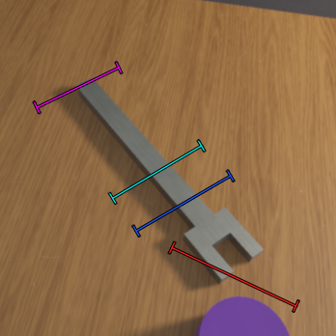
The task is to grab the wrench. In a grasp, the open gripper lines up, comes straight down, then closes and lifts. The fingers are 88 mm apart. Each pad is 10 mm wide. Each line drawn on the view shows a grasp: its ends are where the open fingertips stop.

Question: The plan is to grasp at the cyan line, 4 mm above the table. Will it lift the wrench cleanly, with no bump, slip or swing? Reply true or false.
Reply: true
